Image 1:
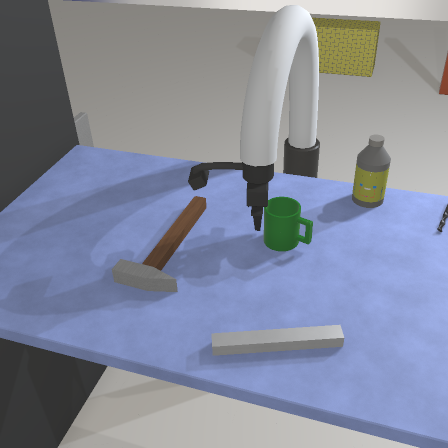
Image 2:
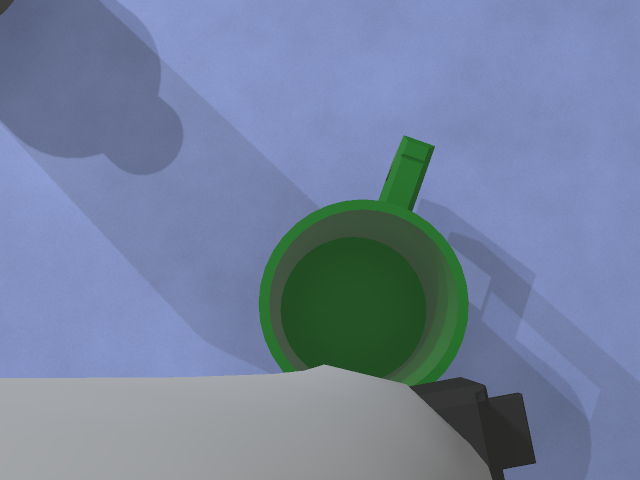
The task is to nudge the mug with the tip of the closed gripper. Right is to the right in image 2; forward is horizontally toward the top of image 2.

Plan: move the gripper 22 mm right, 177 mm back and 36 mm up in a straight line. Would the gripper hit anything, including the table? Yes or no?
No
